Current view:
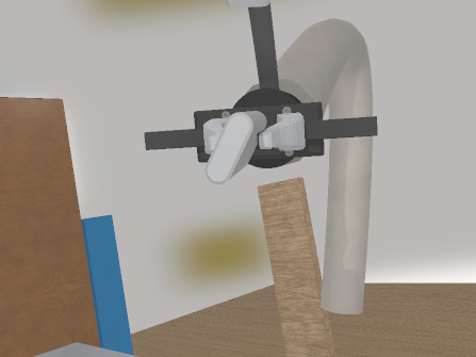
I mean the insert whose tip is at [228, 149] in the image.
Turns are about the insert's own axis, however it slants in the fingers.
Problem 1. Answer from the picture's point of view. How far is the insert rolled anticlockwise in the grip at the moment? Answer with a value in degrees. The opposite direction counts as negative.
-30
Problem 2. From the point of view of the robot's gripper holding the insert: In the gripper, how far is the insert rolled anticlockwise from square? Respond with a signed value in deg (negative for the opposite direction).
30
